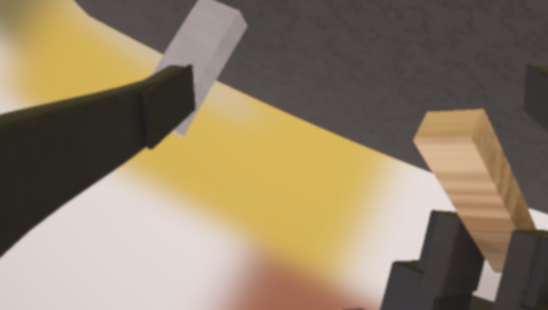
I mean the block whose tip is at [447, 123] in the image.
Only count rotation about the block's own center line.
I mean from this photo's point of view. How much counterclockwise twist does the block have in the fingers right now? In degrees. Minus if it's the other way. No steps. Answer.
11
